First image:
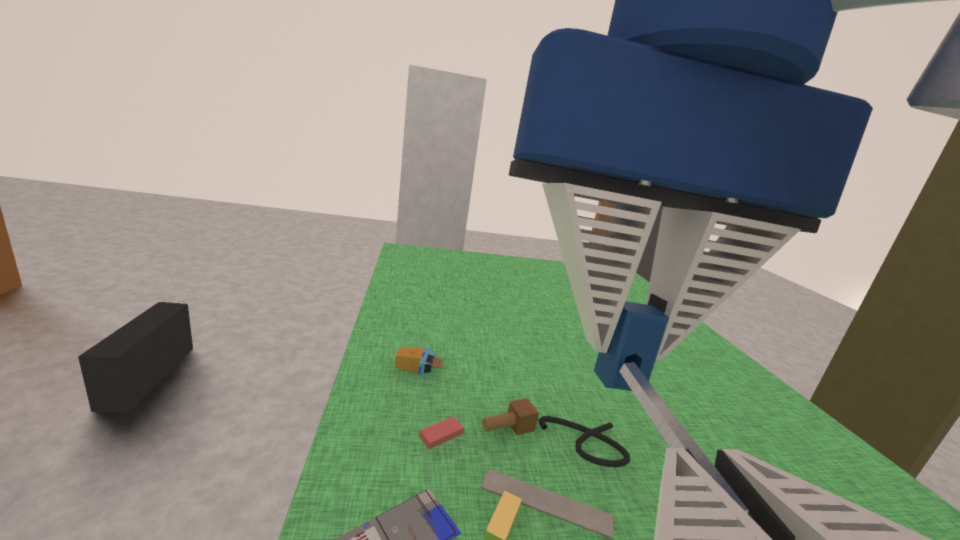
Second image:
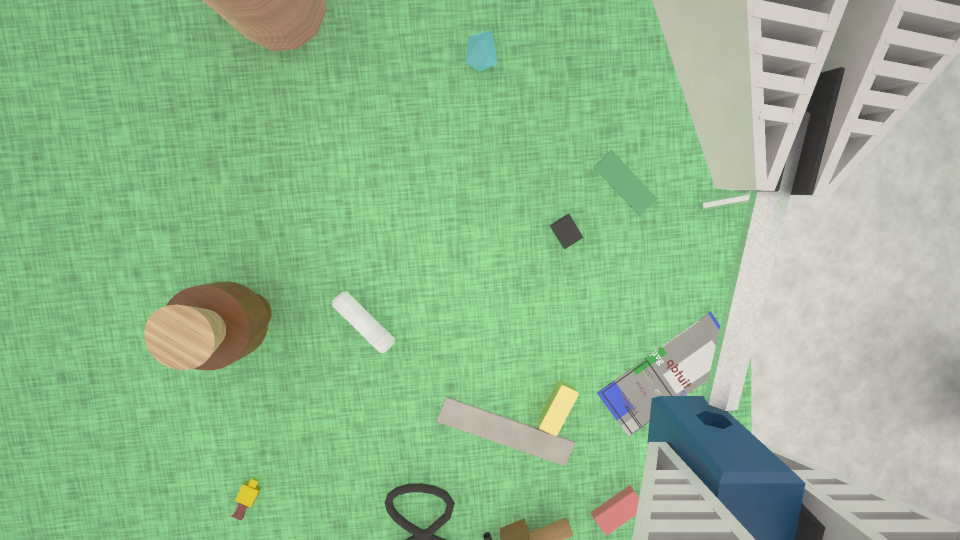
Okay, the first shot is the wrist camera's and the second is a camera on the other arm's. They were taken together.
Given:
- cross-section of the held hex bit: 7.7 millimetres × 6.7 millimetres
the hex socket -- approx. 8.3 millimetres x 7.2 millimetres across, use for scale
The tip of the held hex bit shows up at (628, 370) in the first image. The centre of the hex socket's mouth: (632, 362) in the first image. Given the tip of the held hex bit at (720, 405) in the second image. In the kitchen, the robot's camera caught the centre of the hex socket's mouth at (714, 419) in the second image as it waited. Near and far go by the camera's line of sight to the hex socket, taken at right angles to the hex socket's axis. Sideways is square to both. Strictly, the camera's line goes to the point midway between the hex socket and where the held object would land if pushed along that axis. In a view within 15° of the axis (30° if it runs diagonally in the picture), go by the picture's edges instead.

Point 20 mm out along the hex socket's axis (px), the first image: (657, 389)
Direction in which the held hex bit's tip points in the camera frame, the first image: [0.01, -0.24, 0.97]
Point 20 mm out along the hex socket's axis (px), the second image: (723, 345)
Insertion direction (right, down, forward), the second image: [0.00, 0.98, 0.21]
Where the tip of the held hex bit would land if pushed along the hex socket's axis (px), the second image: (718, 415)
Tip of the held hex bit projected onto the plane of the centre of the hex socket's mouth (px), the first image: (625, 366)
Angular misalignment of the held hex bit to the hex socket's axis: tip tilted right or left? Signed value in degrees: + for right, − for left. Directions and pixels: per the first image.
3
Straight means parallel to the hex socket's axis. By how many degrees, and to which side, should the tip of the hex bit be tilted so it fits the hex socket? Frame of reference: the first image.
3° to the left
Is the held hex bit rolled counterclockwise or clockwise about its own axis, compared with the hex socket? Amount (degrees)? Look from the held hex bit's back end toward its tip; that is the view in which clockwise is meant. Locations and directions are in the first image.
Clockwise, 14°
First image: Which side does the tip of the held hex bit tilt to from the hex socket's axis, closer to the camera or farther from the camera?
Farther
